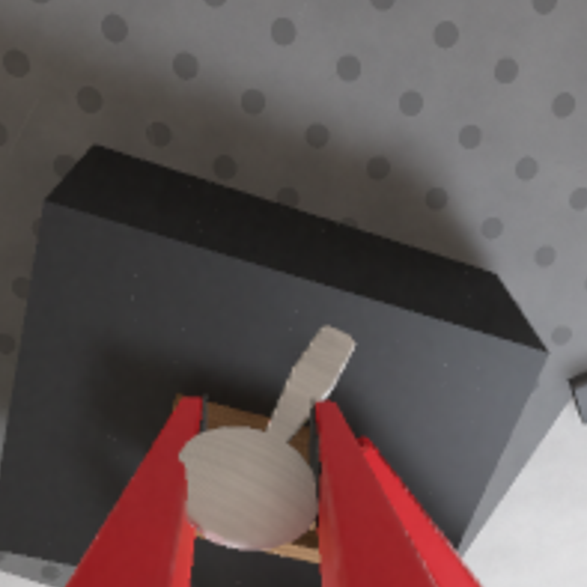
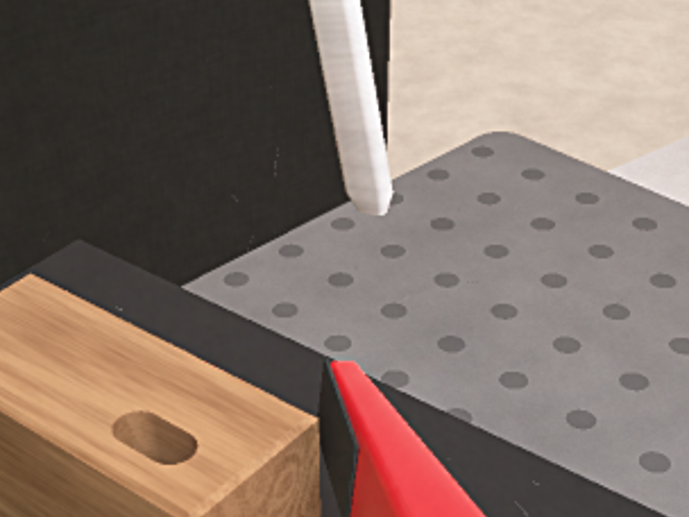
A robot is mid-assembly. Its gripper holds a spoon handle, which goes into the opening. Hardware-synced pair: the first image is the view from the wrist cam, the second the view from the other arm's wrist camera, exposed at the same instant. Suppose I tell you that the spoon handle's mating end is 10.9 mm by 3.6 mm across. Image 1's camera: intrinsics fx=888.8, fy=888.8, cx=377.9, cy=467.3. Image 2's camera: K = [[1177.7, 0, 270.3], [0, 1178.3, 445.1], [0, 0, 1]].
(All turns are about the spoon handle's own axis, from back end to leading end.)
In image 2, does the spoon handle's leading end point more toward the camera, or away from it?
away

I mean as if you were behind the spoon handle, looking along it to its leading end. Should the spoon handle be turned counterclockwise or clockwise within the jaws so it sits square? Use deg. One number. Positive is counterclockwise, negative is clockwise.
22

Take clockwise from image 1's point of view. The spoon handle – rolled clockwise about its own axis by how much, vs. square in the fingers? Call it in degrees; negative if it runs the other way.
22

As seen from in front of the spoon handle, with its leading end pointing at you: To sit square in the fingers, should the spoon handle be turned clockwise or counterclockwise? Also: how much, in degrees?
clockwise, 22°
